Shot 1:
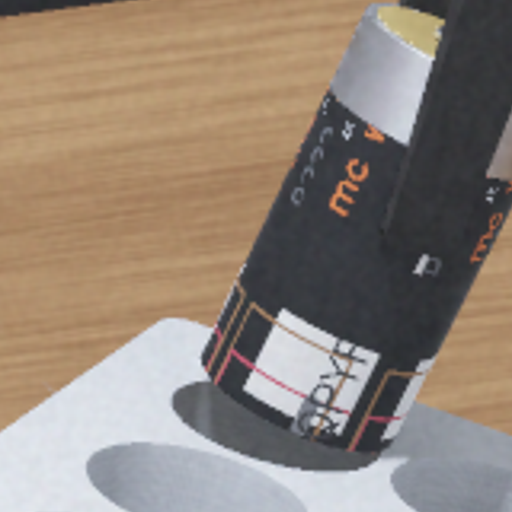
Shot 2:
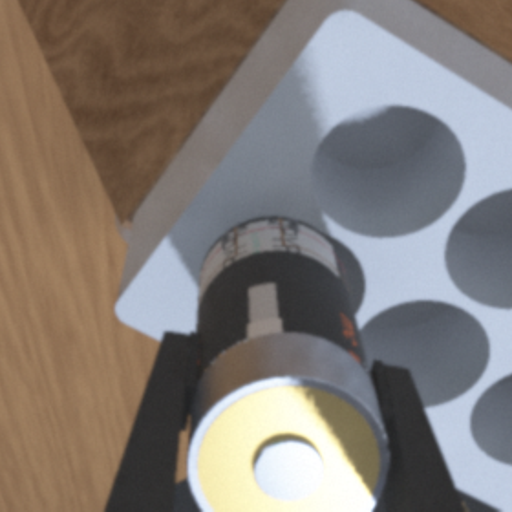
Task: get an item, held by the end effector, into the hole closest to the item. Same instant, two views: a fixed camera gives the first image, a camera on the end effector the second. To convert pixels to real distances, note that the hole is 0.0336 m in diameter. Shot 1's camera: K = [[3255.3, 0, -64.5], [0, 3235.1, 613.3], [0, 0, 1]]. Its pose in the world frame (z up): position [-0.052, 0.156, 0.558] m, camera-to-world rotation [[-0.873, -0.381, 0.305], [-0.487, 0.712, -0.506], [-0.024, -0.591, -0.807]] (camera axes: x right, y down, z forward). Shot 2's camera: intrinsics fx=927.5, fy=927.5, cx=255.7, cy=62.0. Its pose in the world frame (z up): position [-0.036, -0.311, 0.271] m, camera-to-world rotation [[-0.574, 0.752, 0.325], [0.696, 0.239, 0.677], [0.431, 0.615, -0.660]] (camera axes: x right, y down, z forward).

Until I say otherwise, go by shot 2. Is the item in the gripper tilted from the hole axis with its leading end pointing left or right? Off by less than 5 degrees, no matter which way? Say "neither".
neither
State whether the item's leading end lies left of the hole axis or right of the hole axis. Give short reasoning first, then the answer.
Leading end at (272, 282), hole at (292, 288)
Gap along the axis ≈ 2.7 mm
Pushed straight in, it lands at (271, 275)
Its miss has a component of 20.3 px left
Scale that way ≈ 4.36 px/mm
Offset = 20.3 / 4.36 = 4.7 mm
Answer: Left
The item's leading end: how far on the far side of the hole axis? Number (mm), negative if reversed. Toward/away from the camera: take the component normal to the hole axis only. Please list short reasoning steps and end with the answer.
Shot 2: leading end at (272, 282), hole at (292, 288)
Shot 1: leading end at (295, 400), hole at (275, 425)
Let g be the gap along the axis, d the offset away from shot 2's camera, and s the offset to the right in shot 2
s ≈ -4.6 mm
In shot 2 it looks -1.5 mm out along the axis: 0.62 g + 0.78 d + 0.01 s = -1.5
In shot 1 it looks 4.6 mm out along the axis: 0.94 g - 0.14 d - 0.32 s = 4.6
Solving: g = 2.7 mm, d = -4.0 mm
Answer: -4.0
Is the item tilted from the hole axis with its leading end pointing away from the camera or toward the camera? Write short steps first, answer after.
Leading end at (272, 282)
50 mm back along its center line: (284, 423)
If it were straight, that would be at (277, 462)
The difference has a component of 35.3 px toward the camera
At about 4.2 px/mm, that's 35.3 / 4.2 = 8.4 mm
Its tail end leans asin(8.4 / 50) = 10° that way, so its leading end points away from the camera
Answer: Away
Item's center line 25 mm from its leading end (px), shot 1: (364, 261)
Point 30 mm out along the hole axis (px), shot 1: (326, 247)
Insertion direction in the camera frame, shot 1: [-0.21, 0.88, 0.43]
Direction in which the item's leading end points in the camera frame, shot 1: [-0.38, 0.83, 0.40]
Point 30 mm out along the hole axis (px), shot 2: (298, 384)
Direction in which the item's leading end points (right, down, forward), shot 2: [-0.03, -0.26, 0.97]
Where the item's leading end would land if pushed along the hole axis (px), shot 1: (291, 415)
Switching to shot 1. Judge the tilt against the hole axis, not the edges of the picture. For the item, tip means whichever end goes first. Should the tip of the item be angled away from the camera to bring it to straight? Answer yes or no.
yes
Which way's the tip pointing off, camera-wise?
Toward the camera.
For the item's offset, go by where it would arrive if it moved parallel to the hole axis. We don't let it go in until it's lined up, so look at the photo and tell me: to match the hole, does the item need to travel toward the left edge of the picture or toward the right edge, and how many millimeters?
Toward the left edge, 1.9 mm
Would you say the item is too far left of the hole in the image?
No
